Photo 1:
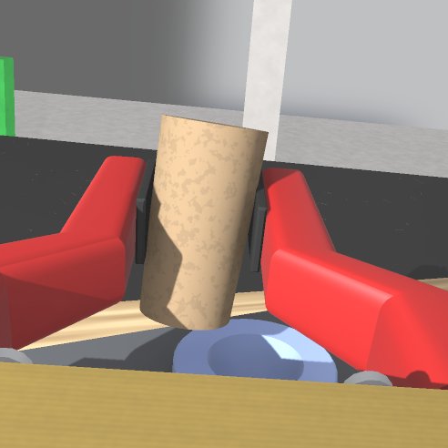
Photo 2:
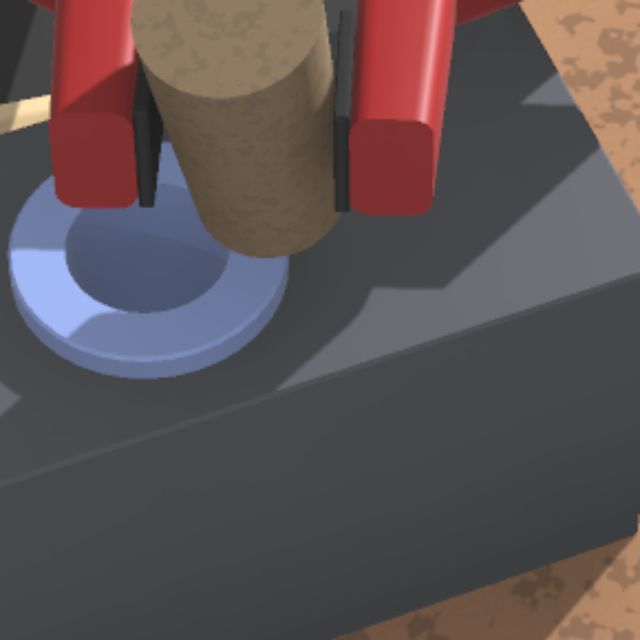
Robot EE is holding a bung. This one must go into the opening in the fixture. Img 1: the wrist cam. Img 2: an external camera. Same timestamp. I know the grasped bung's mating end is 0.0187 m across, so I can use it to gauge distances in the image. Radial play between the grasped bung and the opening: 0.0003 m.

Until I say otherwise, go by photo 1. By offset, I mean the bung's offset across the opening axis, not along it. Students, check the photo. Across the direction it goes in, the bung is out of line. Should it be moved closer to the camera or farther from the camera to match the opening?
Farther
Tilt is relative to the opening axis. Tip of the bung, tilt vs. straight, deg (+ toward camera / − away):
11°
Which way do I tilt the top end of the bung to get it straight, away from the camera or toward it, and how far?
Toward the camera, 11 degrees
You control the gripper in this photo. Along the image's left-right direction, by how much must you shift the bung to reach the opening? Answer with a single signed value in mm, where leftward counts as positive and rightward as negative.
-14.4 mm
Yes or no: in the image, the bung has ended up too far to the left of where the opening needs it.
Yes
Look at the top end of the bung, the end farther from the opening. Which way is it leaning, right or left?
Right
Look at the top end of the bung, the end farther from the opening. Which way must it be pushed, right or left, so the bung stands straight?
Left
